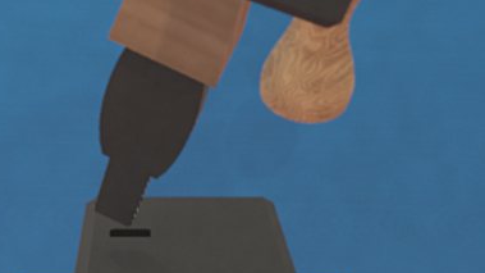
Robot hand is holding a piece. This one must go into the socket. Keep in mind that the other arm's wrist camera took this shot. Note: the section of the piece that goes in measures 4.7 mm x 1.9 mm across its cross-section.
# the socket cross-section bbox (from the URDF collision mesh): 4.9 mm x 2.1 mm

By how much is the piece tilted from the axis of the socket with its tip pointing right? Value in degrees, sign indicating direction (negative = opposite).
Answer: -14
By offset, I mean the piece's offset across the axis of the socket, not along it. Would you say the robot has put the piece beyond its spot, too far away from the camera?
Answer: No
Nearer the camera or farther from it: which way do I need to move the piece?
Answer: Farther from it.
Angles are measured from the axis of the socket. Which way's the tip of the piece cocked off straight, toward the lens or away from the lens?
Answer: Away
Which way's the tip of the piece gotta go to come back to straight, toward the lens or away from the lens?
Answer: Toward
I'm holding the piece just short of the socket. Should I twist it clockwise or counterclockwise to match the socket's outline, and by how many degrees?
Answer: Counterclockwise, 17 degrees.
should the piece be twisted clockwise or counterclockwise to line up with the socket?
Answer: counterclockwise
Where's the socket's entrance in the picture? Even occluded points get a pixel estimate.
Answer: [130, 233]
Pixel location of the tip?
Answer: [113, 213]
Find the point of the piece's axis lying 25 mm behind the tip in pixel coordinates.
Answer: [175, 39]
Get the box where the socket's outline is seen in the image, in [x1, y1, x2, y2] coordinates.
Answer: [109, 229, 150, 237]
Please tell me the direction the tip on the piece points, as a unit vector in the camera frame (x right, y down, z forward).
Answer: [-0.25, 0.55, 0.80]
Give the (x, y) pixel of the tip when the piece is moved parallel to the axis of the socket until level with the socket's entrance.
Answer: [114, 242]
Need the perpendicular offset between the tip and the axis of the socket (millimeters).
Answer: 2.9 mm
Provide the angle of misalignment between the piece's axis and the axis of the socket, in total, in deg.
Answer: 29°
